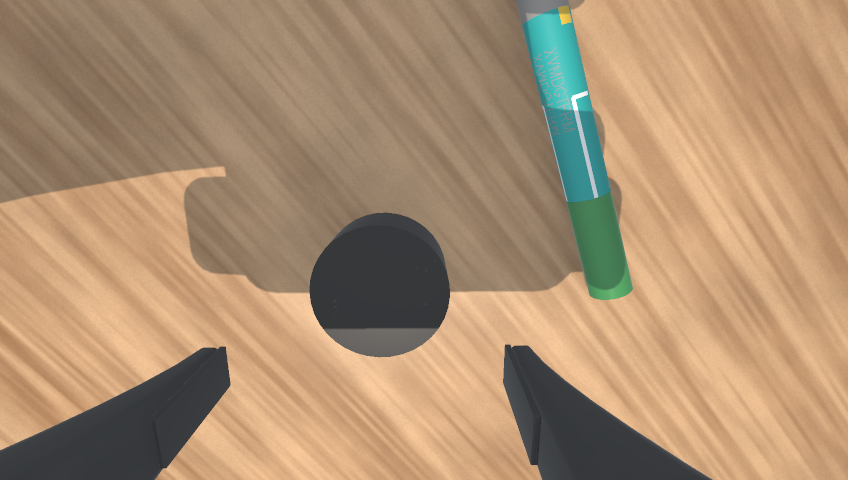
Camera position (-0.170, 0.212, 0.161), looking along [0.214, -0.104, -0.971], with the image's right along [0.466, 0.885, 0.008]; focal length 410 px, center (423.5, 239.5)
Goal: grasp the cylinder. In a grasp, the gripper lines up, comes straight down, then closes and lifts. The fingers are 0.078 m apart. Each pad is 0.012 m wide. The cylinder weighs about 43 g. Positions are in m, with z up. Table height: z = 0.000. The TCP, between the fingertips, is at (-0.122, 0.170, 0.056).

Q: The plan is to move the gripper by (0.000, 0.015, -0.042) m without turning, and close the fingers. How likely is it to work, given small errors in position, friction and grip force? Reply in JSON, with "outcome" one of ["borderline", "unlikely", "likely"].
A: {"outcome": "likely"}

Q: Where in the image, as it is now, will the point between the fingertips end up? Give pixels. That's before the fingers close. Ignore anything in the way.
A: (414, 287)

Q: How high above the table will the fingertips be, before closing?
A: 0.014 m

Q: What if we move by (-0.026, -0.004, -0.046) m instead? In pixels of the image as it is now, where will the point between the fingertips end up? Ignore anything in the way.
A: (339, 250)

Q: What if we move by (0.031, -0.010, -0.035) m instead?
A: (394, 390)

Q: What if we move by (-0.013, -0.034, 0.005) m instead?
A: (235, 388)
